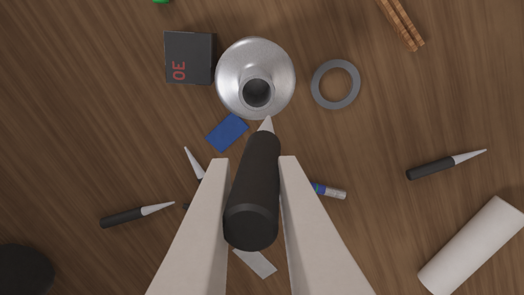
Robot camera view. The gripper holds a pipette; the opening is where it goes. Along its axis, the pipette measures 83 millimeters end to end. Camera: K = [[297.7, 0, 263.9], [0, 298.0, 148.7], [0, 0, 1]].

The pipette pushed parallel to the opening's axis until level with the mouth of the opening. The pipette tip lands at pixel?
(264, 101)

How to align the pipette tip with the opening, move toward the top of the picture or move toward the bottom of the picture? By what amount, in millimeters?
4.5 mm up

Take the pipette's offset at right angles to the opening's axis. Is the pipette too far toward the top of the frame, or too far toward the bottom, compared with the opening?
Too far toward the bottom

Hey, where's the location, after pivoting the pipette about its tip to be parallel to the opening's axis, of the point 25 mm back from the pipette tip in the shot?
(272, 135)

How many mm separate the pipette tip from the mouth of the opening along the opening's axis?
Hard to tell when looking along the axis: probably 31 to 49 mm. A side view would settle it.

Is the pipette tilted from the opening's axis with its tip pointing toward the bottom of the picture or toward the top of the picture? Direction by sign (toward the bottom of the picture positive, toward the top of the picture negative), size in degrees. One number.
-0.5

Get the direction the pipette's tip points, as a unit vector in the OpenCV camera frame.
[0.06, -0.38, 0.92]

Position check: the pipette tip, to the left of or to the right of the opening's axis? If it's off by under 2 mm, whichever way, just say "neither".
right

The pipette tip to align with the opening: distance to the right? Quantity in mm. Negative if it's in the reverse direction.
-4.5

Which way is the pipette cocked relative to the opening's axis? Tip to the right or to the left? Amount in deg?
6.2° right

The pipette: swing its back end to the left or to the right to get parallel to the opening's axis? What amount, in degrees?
6.2° right

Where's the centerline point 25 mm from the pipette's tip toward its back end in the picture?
(265, 135)

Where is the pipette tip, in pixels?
(268, 117)

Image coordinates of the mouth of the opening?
(256, 93)

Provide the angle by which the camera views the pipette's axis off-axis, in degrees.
16.3

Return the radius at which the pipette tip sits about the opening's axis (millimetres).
6.4
